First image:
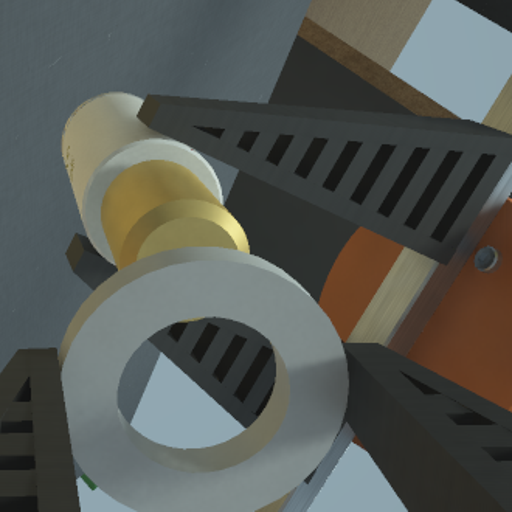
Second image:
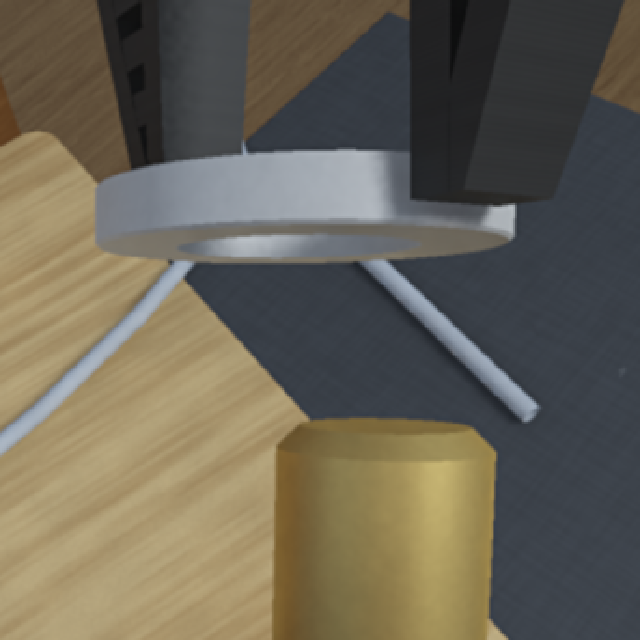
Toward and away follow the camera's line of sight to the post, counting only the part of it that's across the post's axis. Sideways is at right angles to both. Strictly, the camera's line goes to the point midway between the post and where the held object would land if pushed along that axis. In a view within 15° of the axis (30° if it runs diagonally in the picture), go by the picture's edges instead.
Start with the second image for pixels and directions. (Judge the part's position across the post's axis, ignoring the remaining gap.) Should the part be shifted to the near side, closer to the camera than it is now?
No
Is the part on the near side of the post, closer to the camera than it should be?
Yes
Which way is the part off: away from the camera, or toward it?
toward
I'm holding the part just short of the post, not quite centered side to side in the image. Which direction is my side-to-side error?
Leftward.
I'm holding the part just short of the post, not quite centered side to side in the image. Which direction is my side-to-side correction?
Rightward.
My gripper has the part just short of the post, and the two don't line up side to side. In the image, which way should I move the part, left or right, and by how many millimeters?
Right, 7.9 mm
